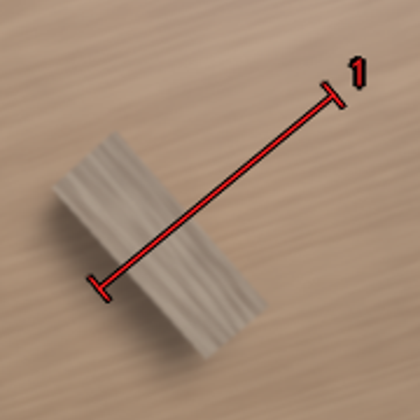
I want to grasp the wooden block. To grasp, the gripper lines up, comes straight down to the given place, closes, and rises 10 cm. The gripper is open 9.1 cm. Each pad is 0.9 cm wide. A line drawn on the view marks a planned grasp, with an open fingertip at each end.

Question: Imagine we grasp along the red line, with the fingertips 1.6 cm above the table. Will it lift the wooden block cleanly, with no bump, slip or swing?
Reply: Yes.
